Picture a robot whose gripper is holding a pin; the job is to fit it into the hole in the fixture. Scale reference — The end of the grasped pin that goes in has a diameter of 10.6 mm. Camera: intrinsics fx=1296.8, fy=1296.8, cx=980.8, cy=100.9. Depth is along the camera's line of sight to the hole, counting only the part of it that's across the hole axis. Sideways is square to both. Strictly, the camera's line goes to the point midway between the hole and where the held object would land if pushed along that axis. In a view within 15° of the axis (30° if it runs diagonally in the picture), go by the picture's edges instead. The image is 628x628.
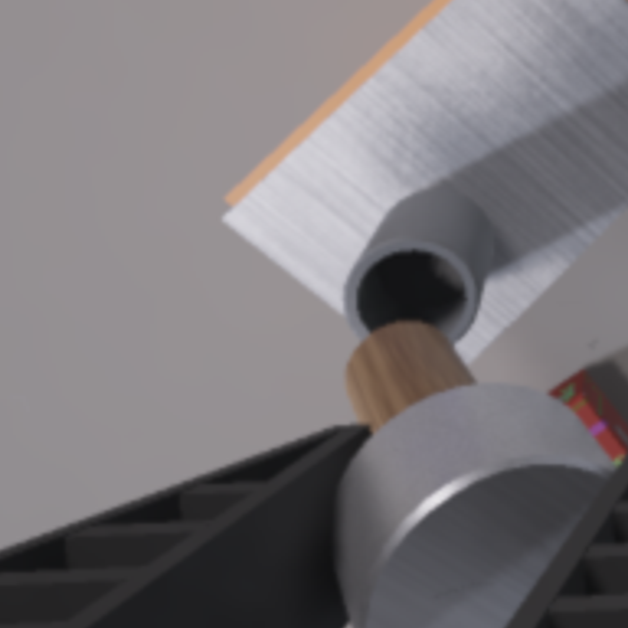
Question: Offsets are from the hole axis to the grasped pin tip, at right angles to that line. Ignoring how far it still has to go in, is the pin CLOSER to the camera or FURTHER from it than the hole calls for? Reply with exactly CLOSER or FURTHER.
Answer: FURTHER

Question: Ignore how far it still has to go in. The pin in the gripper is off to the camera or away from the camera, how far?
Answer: Away from the camera, 3 mm.

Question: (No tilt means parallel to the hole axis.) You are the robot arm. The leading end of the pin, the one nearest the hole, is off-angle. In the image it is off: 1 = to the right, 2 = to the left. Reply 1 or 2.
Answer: 2

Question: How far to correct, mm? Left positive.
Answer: 2 mm
